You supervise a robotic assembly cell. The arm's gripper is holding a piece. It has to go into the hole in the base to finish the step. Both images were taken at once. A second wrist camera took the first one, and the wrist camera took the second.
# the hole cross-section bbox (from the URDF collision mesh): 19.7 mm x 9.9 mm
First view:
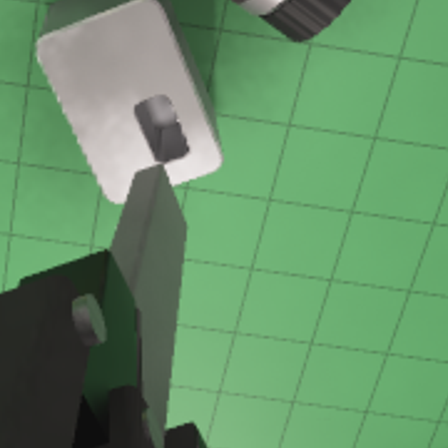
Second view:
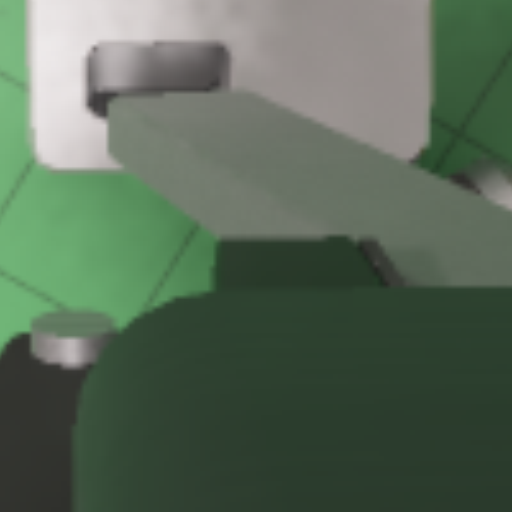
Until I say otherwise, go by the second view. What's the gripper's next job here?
Swing the piece's rear end 12° to the left, pivoting on its tip. Shift the piece 1.2 mm toward the bottom of the picture. Then slide it straight in.
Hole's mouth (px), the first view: [162, 130]
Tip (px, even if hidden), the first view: [161, 200]
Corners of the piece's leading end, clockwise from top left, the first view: [135, 173], [161, 164], [186, 227], [160, 236]
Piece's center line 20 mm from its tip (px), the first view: [154, 234]
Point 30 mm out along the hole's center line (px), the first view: [165, 187]
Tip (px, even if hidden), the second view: [180, 124]
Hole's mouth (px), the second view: [159, 81]
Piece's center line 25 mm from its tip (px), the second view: [253, 166]
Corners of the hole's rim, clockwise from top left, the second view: [86, 46], [232, 44], [232, 116], [87, 119]
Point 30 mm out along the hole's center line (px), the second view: [177, 125]
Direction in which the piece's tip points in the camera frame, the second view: [-0.22, -0.16, 0.96]
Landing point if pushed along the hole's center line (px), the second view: [159, 73]
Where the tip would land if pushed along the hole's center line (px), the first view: [158, 132]
